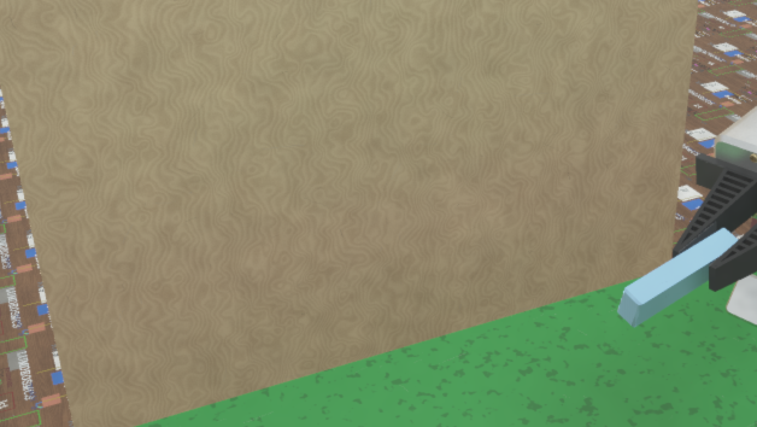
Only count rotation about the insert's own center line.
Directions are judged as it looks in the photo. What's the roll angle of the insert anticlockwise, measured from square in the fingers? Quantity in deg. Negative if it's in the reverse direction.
-18
